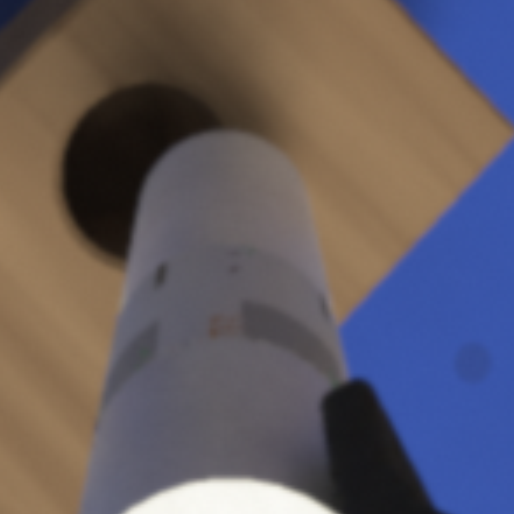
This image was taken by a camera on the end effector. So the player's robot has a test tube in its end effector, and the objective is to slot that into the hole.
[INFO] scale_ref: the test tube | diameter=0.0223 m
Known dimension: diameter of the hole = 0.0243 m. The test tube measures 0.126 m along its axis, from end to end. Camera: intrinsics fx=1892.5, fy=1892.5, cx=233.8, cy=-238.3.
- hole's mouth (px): (150, 173)
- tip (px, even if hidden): (224, 215)
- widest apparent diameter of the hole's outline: 182 px
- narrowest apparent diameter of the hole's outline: 174 px
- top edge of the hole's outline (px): (150, 83)
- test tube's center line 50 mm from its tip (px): (225, 322)
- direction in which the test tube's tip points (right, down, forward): [-0.01, 0.02, 1.00]
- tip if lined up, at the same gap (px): (166, 183)
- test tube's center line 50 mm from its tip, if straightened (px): (321, 272)
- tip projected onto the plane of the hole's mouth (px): (206, 204)

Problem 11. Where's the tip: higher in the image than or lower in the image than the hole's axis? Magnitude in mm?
lower, 4.2 mm

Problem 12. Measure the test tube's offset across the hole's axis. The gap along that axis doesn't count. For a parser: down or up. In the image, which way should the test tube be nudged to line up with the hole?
up

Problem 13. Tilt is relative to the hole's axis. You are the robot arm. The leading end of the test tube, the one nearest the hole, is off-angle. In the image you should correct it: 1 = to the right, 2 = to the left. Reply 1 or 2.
2

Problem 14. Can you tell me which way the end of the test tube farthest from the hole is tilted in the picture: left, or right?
Left

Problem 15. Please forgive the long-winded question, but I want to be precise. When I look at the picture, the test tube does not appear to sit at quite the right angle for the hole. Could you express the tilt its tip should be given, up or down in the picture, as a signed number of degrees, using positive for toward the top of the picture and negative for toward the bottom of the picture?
-6°

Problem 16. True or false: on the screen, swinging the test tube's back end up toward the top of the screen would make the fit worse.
False

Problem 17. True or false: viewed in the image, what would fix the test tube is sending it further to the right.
False
